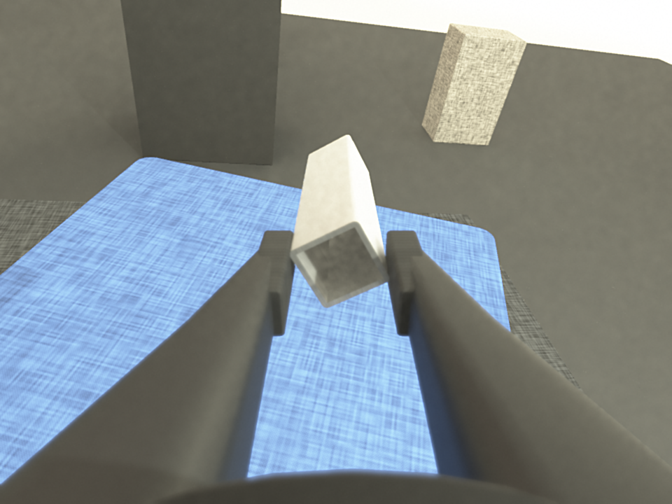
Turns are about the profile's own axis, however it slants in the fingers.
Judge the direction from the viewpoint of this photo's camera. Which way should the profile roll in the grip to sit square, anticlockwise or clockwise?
clockwise

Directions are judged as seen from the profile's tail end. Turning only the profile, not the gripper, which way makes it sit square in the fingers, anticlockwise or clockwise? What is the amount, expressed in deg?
27.8 deg clockwise
